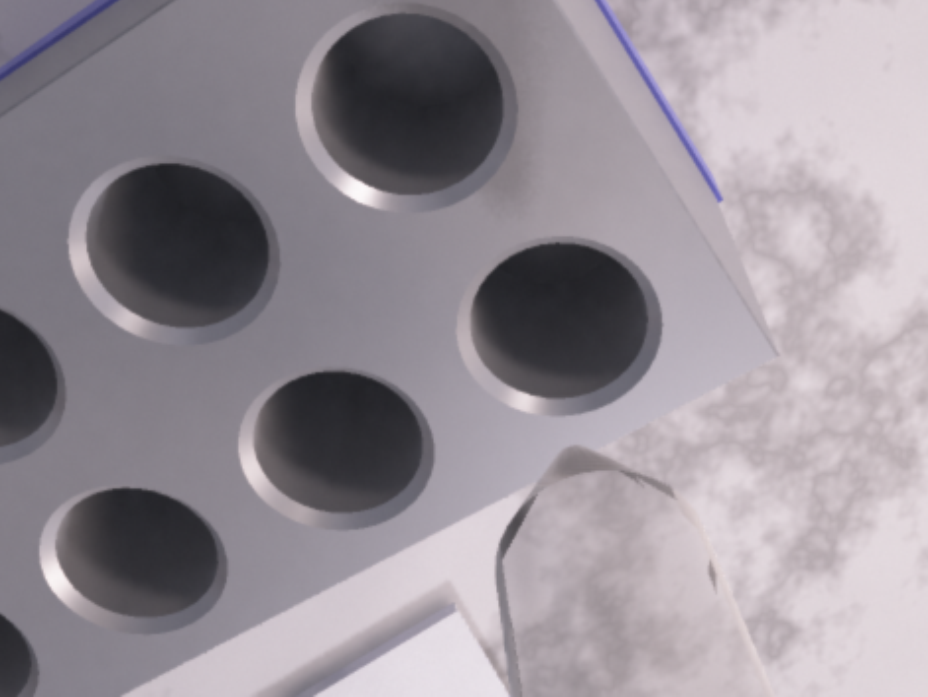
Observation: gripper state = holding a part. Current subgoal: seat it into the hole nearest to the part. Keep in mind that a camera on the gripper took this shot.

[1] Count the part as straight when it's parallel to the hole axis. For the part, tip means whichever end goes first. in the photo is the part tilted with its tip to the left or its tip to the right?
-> left
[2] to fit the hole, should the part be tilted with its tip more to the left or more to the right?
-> right
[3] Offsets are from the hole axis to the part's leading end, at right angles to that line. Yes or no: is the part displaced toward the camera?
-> No
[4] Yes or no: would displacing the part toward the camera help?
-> Yes
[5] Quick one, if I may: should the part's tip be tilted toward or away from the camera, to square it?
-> Toward
